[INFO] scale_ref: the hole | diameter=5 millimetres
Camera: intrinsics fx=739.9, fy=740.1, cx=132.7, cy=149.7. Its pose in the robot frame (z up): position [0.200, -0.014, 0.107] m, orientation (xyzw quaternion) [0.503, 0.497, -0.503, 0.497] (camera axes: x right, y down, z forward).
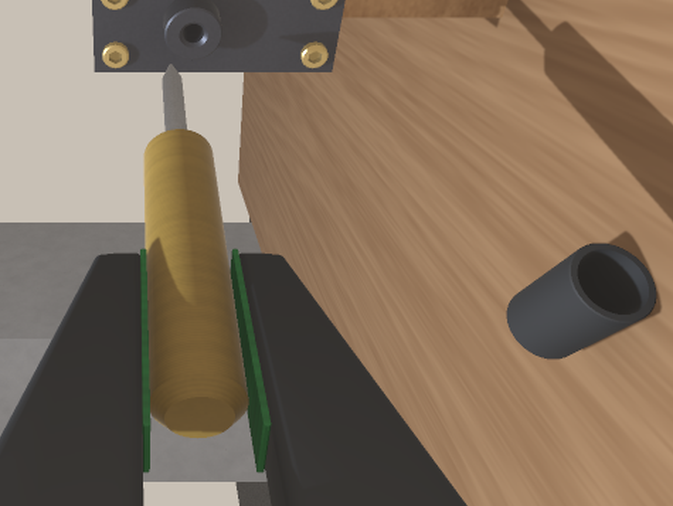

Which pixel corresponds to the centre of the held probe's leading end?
(170, 65)
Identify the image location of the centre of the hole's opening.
(193, 35)
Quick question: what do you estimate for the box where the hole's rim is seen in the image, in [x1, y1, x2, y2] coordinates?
[183, 25, 204, 44]
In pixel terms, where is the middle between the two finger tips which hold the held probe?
(188, 271)
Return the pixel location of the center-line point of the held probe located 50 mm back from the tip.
(182, 211)
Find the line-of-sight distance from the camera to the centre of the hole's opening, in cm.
17.7 cm
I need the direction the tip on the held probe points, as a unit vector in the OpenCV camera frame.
[0.00, -0.60, 0.80]
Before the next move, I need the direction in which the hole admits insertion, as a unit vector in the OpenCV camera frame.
[0.00, -0.60, 0.80]
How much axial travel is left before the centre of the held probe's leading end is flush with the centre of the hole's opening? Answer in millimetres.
9 mm
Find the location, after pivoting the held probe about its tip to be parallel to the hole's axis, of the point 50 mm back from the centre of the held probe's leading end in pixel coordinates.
(182, 211)
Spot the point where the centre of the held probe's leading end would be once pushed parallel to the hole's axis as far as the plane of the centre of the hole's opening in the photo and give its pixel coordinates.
(169, 44)
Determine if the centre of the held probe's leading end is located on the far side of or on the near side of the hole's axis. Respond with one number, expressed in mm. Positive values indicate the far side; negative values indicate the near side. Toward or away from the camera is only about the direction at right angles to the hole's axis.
2
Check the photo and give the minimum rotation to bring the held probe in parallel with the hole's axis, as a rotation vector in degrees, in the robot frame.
[0, 0, 0]
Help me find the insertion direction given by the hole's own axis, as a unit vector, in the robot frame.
[-0.61, -0.79, 0.00]
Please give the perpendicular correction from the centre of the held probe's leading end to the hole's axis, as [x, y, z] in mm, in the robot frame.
[-2.0, 1.6, -5.7]
